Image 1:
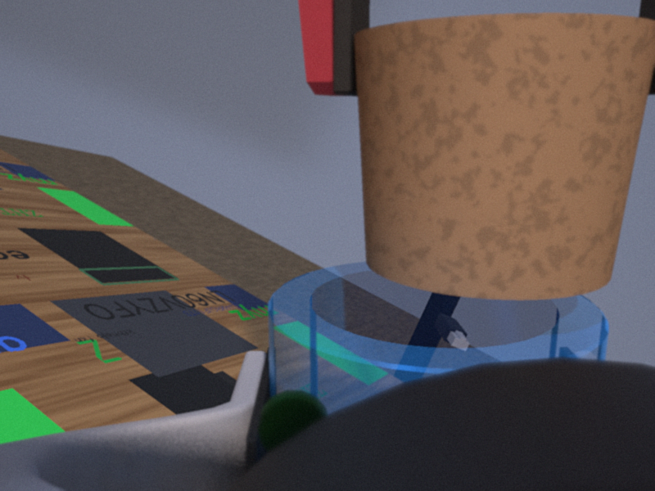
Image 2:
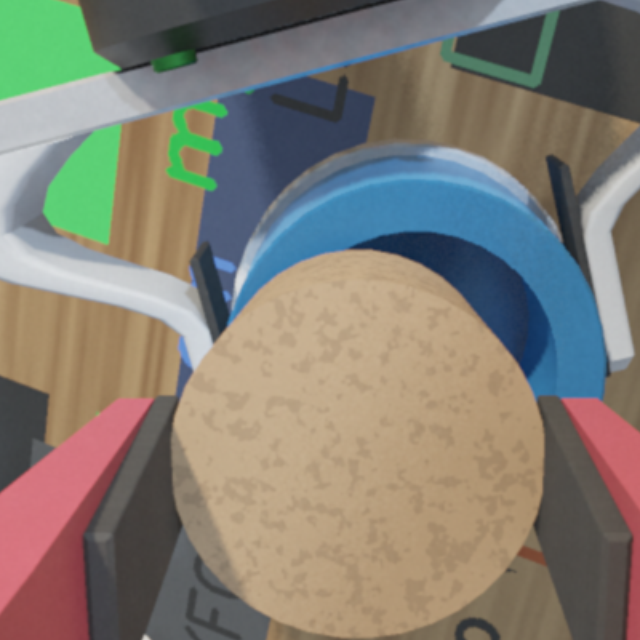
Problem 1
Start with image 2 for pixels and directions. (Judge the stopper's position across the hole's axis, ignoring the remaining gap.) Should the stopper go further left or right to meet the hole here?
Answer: right

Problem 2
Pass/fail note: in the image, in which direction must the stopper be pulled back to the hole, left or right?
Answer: Right
